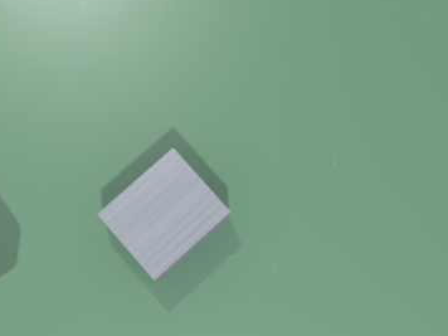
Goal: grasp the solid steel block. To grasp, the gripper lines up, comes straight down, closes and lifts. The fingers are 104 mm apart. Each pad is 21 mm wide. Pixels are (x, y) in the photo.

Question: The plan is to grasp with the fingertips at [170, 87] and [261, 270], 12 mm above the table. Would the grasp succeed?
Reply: No.
